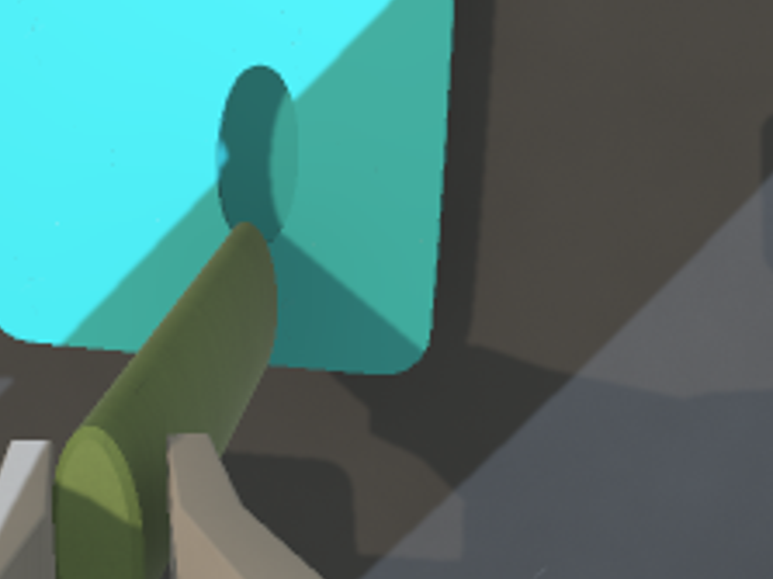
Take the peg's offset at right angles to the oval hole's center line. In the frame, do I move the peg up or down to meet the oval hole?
up
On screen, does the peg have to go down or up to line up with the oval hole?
Up
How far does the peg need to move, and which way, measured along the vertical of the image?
26 mm toward the top
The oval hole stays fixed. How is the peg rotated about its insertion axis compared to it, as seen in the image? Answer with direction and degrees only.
counterclockwise 4 degrees
